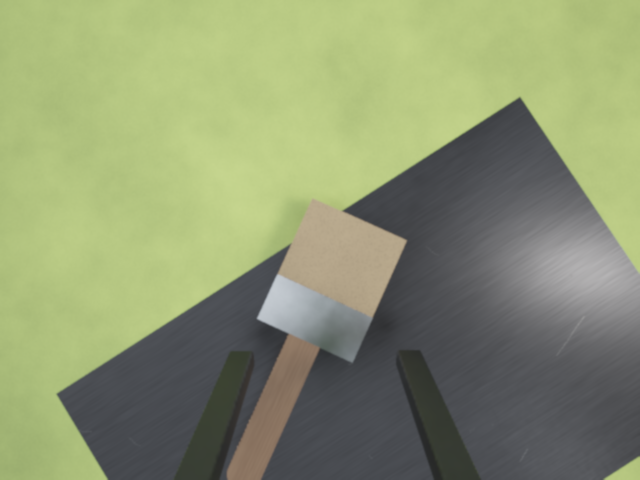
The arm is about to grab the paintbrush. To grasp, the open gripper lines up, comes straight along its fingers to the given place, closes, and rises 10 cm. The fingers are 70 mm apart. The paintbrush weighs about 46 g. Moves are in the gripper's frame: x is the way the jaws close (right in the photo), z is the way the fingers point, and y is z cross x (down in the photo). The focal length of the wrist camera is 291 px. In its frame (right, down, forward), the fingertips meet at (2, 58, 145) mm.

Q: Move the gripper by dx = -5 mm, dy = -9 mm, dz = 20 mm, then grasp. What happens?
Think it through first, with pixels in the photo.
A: Open fingertips: (252, 318) and (379, 317)
Their height above the table: 7 mm
Way in: clear.
The fingers overlap it by 8 mm from their tips.
Width at the pads: 61 mm
Once gripped, the pads press on it about 10° from head-on.
Weight: about 46 g
Center of mass: (312, 321)
The pads can hold that.
Answer: It's held firmly, and lifts cleanly.

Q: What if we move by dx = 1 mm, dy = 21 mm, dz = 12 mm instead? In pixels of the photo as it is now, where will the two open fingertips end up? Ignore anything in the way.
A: (264, 372) and (390, 372)
